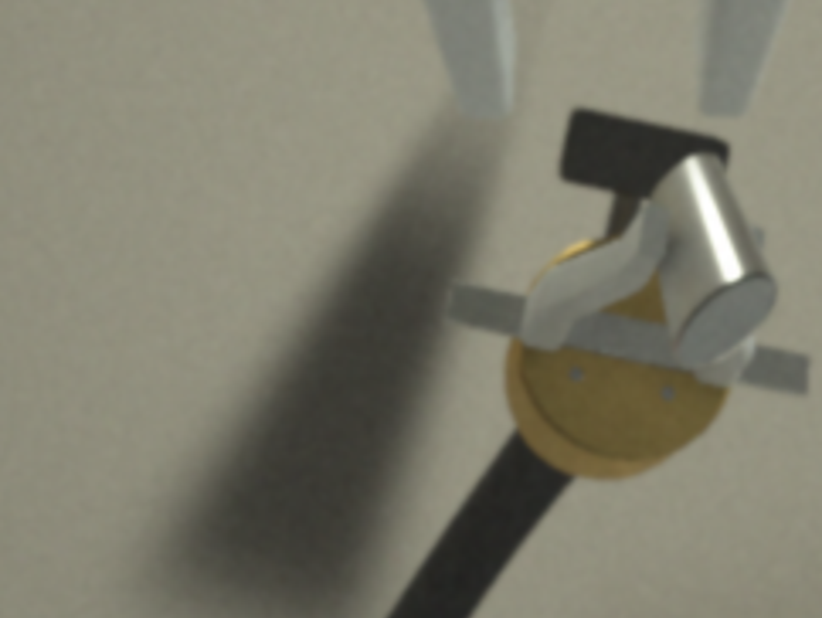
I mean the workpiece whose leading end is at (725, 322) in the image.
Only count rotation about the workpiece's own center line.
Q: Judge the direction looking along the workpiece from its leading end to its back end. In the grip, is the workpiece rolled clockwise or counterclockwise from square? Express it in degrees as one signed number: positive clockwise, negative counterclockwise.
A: 31.5
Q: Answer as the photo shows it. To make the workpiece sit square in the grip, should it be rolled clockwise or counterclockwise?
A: counterclockwise
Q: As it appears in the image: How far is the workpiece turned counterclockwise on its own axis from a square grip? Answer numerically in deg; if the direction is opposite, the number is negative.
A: -31.5
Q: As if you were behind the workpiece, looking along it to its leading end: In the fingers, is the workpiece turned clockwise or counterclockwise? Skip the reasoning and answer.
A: counterclockwise
